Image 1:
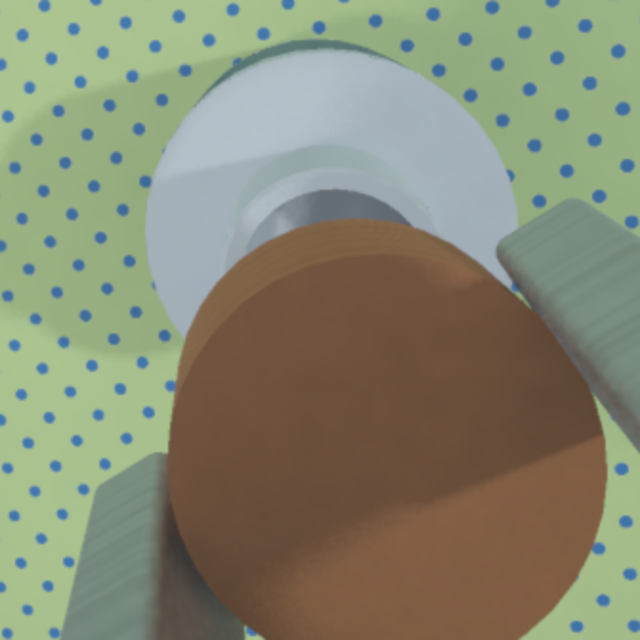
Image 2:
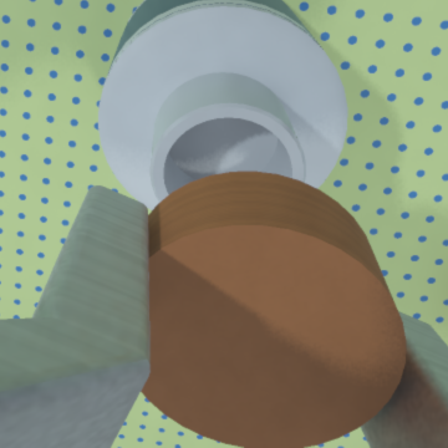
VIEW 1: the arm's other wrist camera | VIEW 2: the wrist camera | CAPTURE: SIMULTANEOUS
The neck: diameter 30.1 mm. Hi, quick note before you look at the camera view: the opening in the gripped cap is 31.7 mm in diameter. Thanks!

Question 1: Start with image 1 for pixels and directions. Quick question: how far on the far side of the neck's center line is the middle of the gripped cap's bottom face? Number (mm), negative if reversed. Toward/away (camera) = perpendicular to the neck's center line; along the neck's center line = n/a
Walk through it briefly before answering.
Image 1: leading end at [357, 397], neck at [335, 283]
Image 2: leading end at [248, 276], neck at [226, 175]
Let g be the gap along the axis, d the offset away from image 1's camera, and s the offset to the right in image 1
s ≈ -0.1 mm
In image 1 it looks 10.6 mm out along the axis: 0.33 g + 0.94 d = 10.6
In image 2 it looks 14.6 mm out along the axis: 0.52 g - 0.45 d - 0.73 s = 14.6
Solving: g = 28.9 mm, d = 1.1 mm
Answer: 1.1
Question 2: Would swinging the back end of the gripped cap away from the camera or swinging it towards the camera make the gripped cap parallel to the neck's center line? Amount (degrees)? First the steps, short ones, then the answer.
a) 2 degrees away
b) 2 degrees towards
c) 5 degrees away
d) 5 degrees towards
Leading end at [357, 397]
10 mm back along its center line: [376, 450]
If it were straight, that would be at [367, 455]
The difference has a component of 3.6 px towards the camera
At about 11.73 px/mm, that's 3.6 / 11.73 = 0.3 mm
Its back end leans asin(0.3 / 10) = 2° that way, so its leading end points away from the camera
Answer: a
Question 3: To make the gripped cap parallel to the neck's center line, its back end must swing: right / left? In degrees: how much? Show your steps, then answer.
Leading end at [357, 397]
10 mm back along its center line: [376, 450]
If it were straight, that would be at [367, 455]
The difference has a component of 9.3 px right
At about 12.29 px/mm, that's 9.3 / 12.29 = 0.8 mm
Its back end leans asin(0.8 / 10) = 5° that way, so its leading end points left
Answer: left, 5 degrees
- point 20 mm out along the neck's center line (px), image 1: [348, 347]
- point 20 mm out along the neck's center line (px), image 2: [237, 240]
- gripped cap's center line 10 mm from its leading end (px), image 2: [252, 328]
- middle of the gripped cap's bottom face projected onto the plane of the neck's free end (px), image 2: [231, 172]
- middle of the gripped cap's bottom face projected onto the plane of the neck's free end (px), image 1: [336, 290]
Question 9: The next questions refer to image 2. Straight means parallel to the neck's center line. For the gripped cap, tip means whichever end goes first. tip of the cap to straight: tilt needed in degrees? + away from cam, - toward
-3°
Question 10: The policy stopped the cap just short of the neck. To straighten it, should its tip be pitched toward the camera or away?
Its tip should be pitched toward the camera.
